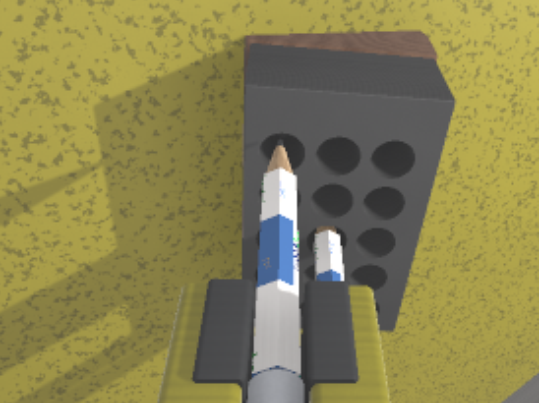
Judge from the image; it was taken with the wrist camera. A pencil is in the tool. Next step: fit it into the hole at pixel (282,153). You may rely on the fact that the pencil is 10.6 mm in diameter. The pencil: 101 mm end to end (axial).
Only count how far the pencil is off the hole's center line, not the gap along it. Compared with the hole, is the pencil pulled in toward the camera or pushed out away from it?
Pulled in
